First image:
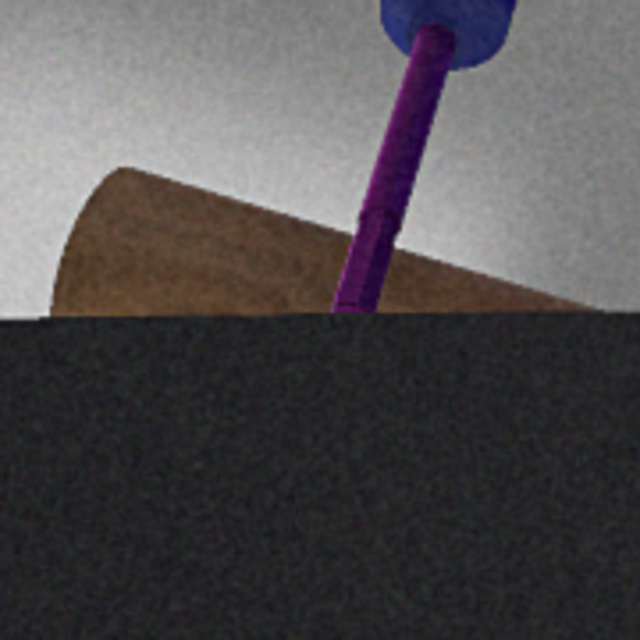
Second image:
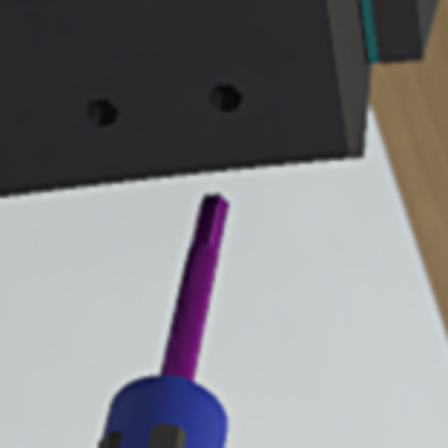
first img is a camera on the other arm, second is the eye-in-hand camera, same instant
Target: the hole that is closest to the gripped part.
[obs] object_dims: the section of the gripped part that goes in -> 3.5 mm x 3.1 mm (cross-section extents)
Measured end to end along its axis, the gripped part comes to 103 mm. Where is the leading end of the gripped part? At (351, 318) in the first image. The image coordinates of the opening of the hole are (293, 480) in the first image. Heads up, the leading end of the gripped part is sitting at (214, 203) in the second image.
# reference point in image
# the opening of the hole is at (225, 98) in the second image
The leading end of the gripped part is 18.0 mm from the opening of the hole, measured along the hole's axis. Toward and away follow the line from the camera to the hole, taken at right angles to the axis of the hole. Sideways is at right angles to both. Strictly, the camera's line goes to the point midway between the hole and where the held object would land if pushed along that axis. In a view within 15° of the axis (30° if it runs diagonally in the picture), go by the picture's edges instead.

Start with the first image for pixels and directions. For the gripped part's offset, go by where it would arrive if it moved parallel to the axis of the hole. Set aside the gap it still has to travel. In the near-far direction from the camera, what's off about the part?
It's too far from the camera.
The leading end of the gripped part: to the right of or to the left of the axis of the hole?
Right
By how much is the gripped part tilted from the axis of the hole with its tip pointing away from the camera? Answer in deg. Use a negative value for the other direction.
0
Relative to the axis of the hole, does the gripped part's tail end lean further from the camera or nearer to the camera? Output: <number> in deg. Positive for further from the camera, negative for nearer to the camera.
0
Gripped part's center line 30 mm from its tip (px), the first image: (429, 62)
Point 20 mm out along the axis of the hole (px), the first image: (350, 269)
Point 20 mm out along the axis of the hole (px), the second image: (205, 191)
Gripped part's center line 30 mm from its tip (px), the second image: (176, 378)
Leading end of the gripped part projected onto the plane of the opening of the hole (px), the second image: (231, 119)
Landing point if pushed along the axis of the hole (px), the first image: (300, 509)
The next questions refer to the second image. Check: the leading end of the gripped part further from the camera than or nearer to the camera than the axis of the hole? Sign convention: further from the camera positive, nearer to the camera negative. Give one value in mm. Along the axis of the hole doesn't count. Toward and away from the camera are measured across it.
2.8
